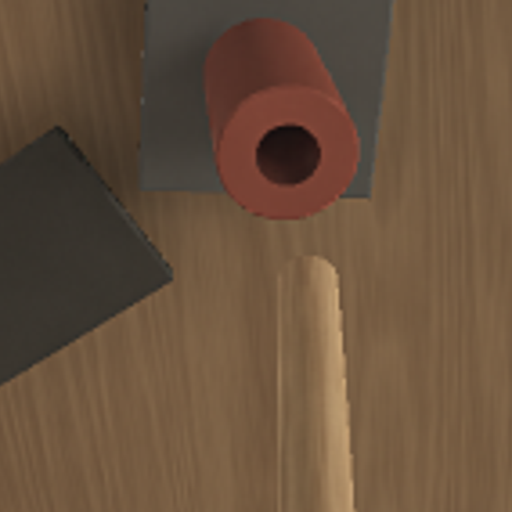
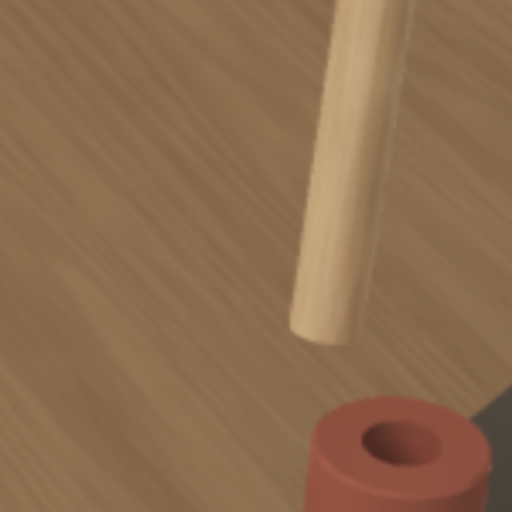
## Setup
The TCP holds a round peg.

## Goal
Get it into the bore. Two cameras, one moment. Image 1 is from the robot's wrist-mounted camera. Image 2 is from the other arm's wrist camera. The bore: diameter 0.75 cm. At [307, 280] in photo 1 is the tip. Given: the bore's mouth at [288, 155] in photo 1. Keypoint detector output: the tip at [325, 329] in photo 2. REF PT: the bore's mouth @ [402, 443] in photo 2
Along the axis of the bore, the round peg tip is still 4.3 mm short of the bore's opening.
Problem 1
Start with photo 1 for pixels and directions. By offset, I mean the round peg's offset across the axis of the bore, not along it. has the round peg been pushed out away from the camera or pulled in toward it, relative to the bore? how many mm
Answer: pushed out away from the camera, 14 mm
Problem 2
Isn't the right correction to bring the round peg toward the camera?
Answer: Yes
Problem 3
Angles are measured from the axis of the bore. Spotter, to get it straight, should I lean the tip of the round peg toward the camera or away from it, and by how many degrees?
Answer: Away from the camera, 4°
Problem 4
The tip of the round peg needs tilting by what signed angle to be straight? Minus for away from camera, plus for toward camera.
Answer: -4°
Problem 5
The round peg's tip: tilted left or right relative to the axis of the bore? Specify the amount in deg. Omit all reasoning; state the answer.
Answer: Right, 7°
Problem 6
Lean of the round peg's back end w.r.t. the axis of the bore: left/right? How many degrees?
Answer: Left, 7°
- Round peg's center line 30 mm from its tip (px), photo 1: [314, 459]
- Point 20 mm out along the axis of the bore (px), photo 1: [311, 230]
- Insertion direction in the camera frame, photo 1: [0.01, -0.43, 0.90]
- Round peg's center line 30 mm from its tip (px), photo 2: [371, 27]
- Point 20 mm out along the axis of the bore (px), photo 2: [427, 254]
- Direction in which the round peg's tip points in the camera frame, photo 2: [-0.15, 0.93, 0.34]
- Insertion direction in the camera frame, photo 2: [-0.12, 0.87, 0.47]
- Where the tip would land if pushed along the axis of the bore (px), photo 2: [321, 368]
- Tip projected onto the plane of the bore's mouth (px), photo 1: [302, 263]
